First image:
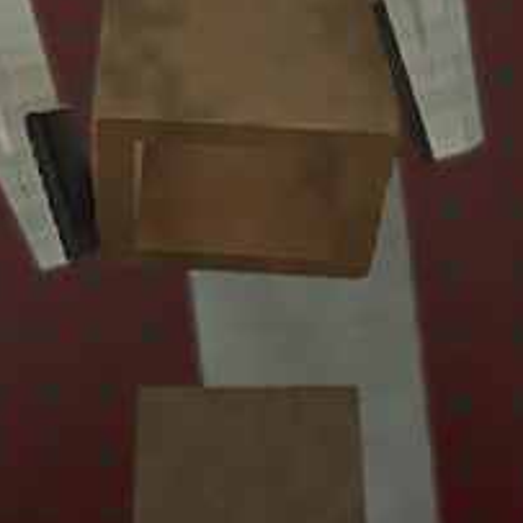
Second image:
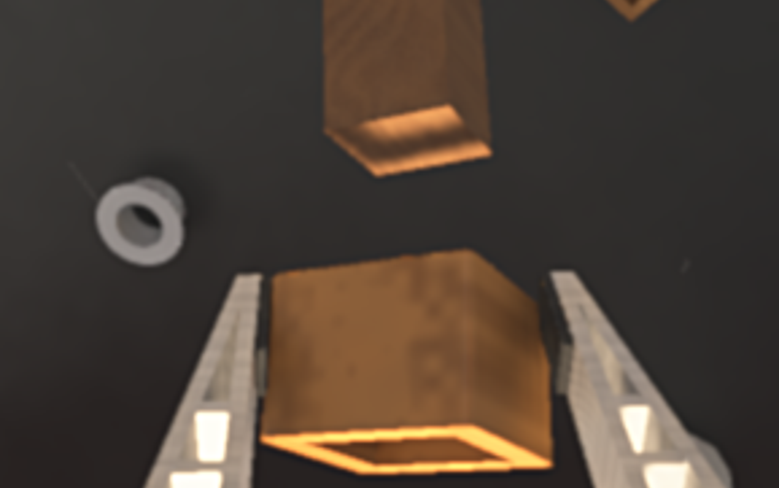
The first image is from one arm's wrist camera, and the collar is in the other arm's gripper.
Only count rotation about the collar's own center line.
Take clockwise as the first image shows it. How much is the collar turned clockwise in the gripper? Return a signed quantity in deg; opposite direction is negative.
+29
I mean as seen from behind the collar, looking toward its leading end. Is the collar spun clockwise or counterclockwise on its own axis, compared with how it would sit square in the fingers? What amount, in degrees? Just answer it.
Counterclockwise, 29°
